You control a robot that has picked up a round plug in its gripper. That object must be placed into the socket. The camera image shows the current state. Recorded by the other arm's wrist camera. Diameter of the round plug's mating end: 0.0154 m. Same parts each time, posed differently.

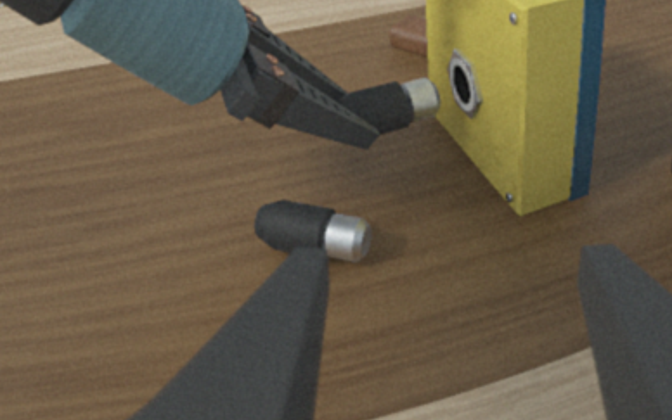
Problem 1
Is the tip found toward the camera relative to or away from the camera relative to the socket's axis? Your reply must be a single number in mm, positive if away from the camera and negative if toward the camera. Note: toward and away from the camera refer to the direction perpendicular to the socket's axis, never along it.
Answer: 7.6
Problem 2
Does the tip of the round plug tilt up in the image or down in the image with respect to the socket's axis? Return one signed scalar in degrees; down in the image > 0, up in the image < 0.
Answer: 0.0

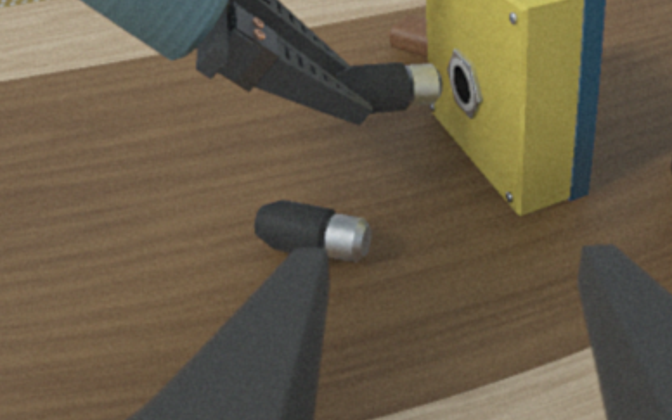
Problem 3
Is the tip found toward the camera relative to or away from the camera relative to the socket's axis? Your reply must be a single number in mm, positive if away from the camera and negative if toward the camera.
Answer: 2.8
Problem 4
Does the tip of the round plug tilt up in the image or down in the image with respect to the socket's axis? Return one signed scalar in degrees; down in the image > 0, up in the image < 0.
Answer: 9.0

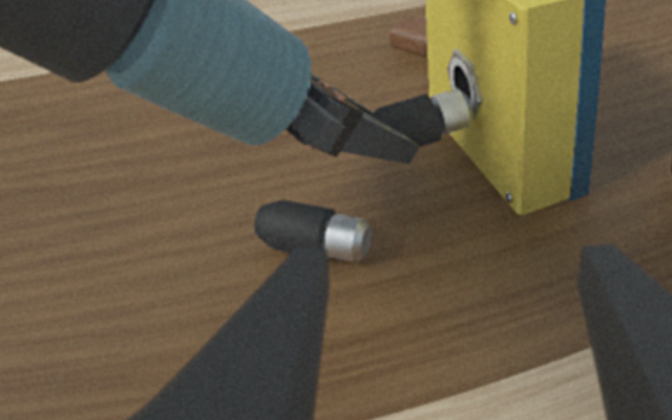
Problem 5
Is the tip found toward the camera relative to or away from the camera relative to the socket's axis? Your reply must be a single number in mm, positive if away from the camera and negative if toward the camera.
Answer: -2.9
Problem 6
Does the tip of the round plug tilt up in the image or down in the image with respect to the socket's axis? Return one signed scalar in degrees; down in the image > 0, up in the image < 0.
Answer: -1.8

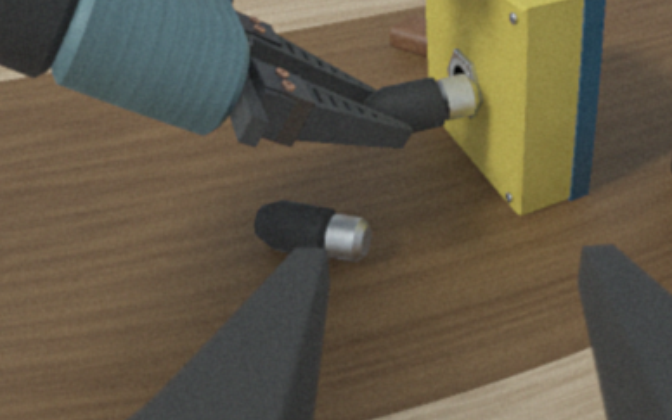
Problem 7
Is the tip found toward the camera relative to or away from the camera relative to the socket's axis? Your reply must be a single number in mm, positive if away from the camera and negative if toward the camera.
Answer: -12.8
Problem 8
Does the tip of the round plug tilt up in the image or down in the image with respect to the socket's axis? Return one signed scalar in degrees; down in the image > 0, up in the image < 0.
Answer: 2.4

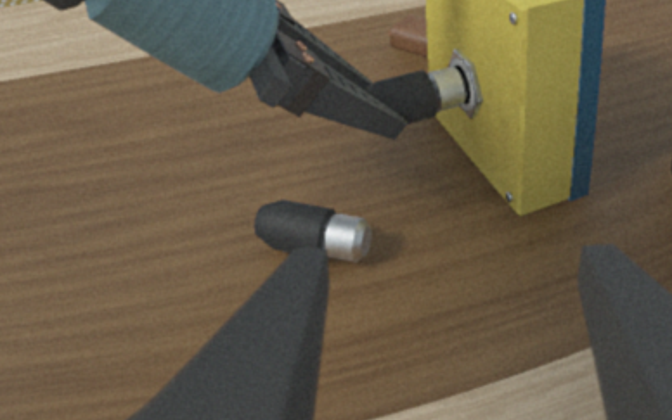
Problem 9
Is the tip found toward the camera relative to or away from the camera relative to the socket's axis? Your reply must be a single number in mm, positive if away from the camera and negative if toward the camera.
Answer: 0.0
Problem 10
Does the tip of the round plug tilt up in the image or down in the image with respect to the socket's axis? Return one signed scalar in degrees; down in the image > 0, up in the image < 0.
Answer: 0.0

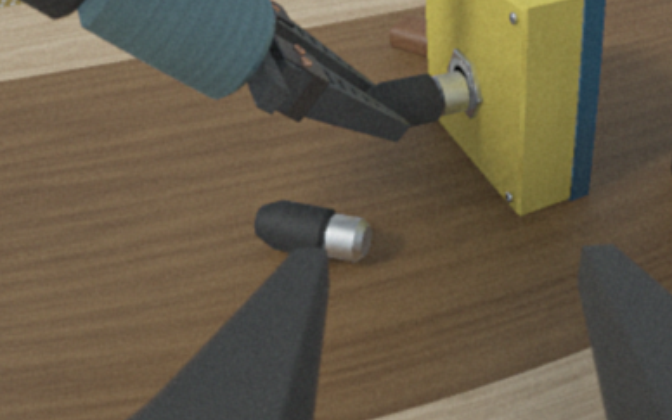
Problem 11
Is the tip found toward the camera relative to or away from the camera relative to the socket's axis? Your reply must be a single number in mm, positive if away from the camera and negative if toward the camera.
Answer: -3.4
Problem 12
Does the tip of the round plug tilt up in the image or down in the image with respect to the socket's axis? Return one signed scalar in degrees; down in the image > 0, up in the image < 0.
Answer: 2.9

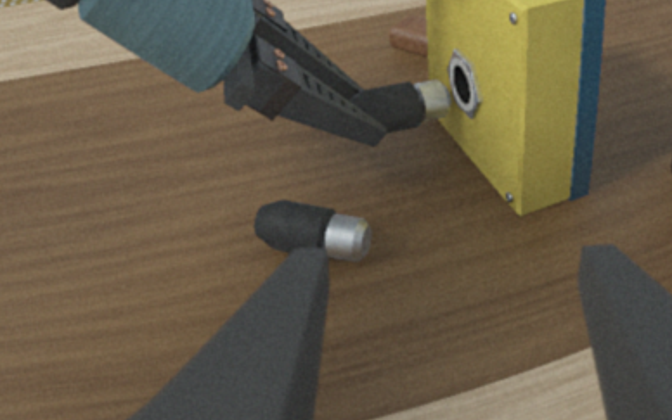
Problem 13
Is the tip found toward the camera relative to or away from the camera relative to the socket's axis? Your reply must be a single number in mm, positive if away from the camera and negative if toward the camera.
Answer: 14.7
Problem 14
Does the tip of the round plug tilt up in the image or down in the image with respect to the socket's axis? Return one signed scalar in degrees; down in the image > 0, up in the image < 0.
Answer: 2.9

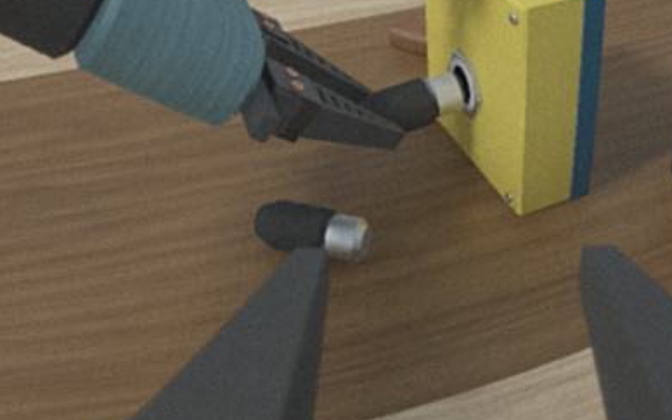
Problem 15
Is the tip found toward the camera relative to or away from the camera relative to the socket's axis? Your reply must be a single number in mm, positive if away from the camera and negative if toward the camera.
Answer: 1.0
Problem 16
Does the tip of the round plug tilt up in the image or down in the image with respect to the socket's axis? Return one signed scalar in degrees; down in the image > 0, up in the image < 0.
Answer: -3.8
